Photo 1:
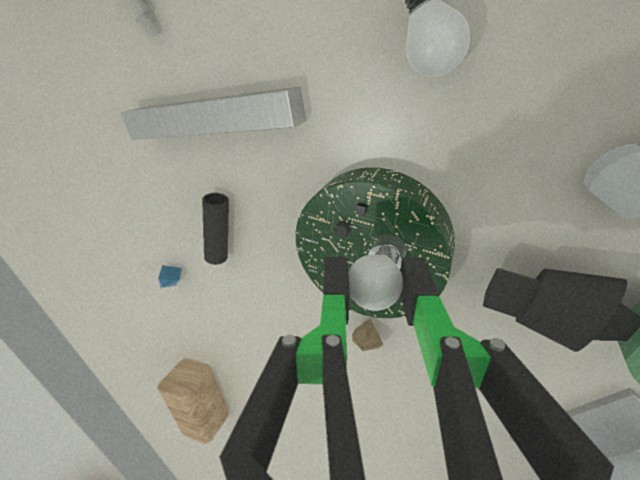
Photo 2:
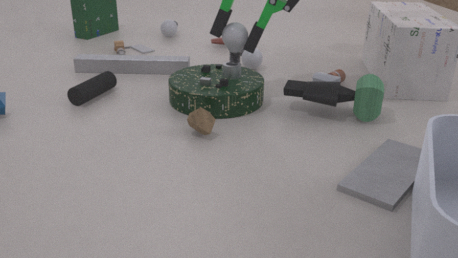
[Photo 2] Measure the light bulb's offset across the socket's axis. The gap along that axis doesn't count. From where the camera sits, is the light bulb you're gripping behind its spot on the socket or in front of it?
Behind
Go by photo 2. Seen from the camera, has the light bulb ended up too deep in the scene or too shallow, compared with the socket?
Too deep
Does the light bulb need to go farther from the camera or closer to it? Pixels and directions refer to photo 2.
Closer to the camera, by 5 mm.
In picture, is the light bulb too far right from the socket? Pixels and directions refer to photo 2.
Yes
